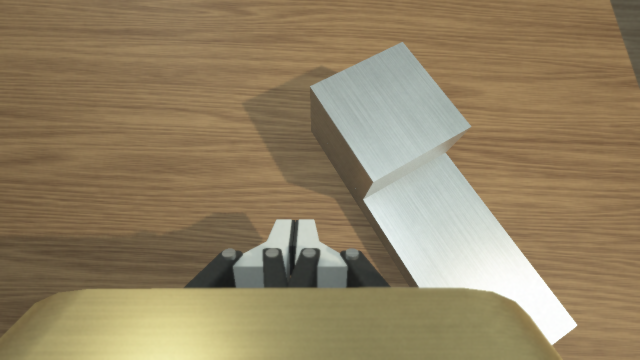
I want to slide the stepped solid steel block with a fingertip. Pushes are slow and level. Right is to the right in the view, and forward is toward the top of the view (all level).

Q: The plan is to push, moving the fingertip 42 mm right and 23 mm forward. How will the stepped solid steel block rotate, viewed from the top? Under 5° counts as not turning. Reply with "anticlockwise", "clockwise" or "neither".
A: neither
